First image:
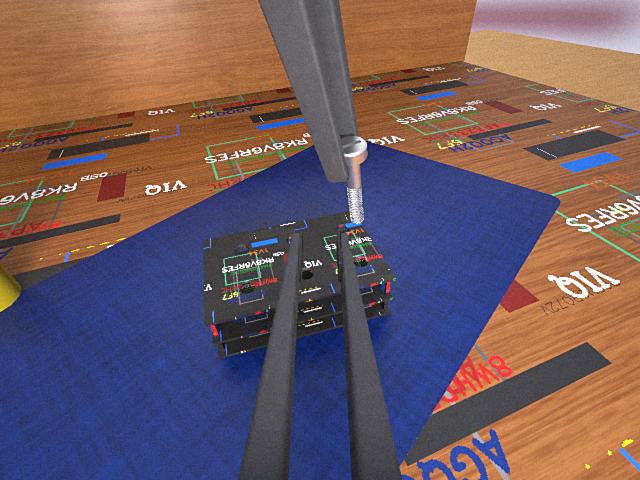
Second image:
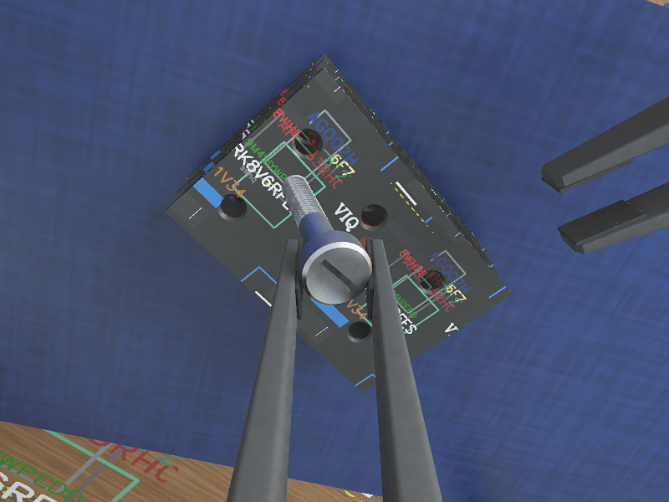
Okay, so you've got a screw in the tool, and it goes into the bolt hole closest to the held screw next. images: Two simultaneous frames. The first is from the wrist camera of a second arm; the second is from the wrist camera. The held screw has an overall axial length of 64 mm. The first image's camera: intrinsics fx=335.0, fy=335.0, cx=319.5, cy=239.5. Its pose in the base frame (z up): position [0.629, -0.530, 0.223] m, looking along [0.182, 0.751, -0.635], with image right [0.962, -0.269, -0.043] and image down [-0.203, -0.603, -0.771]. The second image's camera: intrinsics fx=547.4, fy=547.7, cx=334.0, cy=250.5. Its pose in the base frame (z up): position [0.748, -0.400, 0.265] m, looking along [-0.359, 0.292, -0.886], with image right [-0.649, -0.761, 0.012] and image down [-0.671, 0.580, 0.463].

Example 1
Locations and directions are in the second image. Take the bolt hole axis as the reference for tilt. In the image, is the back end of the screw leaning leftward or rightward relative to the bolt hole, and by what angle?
Rightward, 13.1°
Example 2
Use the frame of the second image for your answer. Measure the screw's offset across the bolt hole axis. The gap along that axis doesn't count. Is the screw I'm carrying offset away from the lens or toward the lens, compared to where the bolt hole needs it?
It's offset away from the lens.
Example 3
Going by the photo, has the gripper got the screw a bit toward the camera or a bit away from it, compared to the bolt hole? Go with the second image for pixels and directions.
A bit away from the camera, 5.3 mm.
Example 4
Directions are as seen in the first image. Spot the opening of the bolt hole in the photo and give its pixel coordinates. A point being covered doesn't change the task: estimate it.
[360, 261]
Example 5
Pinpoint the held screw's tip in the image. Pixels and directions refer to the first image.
[357, 218]
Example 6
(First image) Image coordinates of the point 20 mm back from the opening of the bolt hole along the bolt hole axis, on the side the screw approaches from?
[361, 241]
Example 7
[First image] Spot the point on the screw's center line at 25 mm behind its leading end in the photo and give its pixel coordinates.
[354, 193]
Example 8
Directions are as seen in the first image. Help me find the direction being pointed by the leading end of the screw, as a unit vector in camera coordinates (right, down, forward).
[0.15, 0.62, 0.77]
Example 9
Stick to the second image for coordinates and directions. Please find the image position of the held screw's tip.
[294, 187]
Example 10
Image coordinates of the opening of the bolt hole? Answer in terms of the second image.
[307, 144]
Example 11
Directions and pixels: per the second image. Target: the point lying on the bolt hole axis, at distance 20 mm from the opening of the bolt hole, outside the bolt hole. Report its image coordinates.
[305, 159]
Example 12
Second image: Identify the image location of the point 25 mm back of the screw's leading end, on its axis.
[308, 215]
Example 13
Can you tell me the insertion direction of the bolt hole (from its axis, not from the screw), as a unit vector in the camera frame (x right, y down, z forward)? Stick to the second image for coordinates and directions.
[-0.01, -0.46, 0.89]
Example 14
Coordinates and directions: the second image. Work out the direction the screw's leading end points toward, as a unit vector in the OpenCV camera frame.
[-0.24, -0.46, 0.86]
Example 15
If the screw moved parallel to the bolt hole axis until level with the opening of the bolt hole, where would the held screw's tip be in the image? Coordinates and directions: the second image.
[299, 155]
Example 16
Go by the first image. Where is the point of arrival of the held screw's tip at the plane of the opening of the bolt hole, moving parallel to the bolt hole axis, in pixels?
[355, 256]
